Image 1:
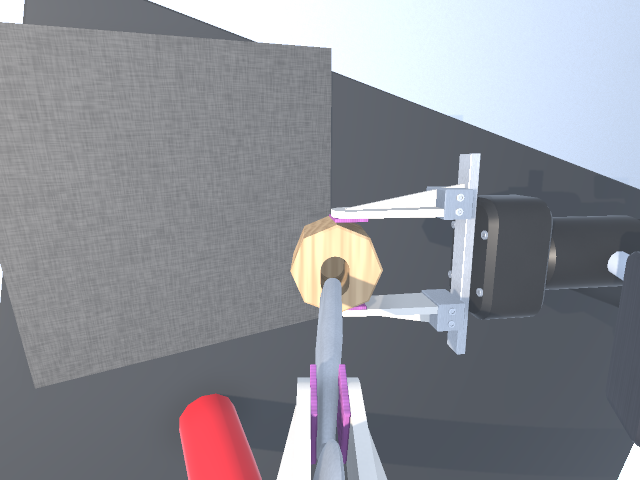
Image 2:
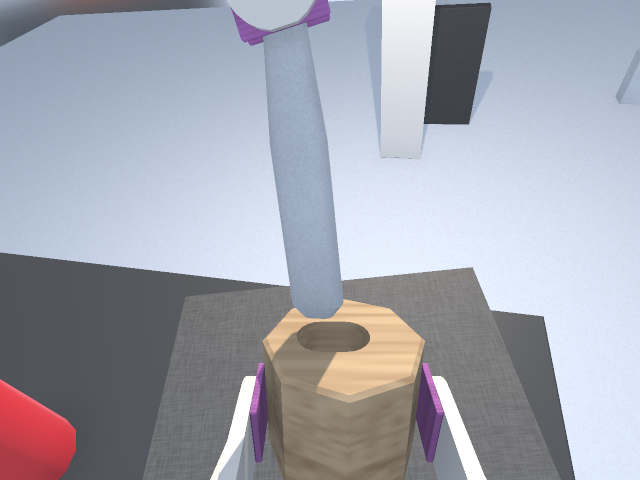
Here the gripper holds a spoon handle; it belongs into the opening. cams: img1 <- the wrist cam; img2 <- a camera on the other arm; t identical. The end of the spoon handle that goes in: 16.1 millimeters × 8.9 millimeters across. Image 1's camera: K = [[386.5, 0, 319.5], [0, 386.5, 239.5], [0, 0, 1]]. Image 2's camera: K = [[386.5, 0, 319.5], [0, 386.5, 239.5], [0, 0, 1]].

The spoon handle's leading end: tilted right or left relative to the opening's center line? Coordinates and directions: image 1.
right
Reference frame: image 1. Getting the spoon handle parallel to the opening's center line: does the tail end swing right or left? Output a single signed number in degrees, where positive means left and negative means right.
-5
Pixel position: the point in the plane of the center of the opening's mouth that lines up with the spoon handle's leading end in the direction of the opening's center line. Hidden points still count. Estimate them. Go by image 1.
(330, 284)
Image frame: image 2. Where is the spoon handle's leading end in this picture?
(319, 314)
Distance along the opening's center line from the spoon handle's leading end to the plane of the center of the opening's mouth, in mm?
6.1 mm
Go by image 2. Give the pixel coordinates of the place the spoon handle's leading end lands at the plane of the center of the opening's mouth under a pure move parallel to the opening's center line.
(319, 330)
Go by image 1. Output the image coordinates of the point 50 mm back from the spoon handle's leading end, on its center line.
(329, 340)
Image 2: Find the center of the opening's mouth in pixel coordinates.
(333, 335)
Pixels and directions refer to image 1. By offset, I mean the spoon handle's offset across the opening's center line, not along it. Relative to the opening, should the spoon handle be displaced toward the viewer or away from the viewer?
Toward the viewer
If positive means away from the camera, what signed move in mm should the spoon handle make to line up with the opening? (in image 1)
-3.8 mm
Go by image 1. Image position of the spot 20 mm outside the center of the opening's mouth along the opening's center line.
(337, 289)
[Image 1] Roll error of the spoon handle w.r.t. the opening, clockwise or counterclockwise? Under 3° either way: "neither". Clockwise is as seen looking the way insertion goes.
clockwise
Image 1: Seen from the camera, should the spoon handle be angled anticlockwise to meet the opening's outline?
Yes
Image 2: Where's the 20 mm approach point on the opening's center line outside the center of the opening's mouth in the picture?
(334, 278)
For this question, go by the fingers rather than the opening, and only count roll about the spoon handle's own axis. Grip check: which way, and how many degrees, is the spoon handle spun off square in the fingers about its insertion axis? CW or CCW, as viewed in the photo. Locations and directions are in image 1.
CW 15°
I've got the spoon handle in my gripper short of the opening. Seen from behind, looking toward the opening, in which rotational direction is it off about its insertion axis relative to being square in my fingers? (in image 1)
Clockwise
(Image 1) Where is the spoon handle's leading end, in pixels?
(330, 288)
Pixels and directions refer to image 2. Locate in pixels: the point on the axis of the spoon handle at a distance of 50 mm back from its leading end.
(299, 150)
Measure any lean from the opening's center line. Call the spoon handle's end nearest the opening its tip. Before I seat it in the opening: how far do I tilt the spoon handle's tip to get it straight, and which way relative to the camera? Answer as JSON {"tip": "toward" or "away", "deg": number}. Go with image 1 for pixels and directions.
{"tip": "away", "deg": 5}
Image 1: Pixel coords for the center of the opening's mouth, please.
(335, 277)
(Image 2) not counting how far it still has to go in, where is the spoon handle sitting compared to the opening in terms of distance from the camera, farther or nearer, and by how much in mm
farther, 2.6 mm
